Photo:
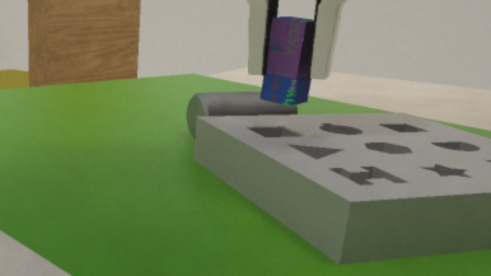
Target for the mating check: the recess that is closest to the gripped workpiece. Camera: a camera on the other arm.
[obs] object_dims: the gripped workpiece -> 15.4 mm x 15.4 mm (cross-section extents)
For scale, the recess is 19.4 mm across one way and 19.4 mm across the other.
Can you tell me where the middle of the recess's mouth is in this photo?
[274, 131]

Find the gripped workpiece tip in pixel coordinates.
[283, 100]

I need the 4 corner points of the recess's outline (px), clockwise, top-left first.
[246, 127], [282, 126], [304, 135], [265, 137]

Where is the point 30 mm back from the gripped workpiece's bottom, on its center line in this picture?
[295, 31]

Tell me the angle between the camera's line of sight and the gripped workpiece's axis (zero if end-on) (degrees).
79°

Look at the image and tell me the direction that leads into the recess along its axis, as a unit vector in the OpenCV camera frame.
[-0.04, 0.93, 0.36]

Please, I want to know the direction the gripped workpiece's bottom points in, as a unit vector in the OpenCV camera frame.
[-0.08, 0.92, 0.39]

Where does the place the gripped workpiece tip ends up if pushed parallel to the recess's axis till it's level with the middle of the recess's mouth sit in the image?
[279, 134]

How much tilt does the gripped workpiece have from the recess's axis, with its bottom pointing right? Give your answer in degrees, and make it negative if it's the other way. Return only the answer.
-2

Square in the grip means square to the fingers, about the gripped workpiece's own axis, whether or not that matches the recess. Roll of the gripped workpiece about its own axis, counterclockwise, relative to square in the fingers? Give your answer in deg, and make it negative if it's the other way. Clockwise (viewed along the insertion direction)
-16

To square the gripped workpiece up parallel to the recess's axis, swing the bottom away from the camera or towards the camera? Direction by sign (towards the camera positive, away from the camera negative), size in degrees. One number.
2

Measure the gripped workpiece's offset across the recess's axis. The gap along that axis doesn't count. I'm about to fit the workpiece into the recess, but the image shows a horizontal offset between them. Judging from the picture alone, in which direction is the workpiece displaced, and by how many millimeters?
Right, 2.3 mm.

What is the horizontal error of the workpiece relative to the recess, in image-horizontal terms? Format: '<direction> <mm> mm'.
right 2.3 mm

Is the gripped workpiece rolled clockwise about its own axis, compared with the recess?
no

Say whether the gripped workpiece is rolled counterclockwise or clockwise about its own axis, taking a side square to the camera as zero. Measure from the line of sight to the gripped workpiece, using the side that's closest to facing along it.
clockwise

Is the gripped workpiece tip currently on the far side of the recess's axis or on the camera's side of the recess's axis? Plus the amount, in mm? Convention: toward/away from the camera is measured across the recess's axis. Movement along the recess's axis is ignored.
Unclear from this view: somewhere between 13.0 mm to the camera's side and 1.0 mm to the camera's side. A closer look or another angle would help.
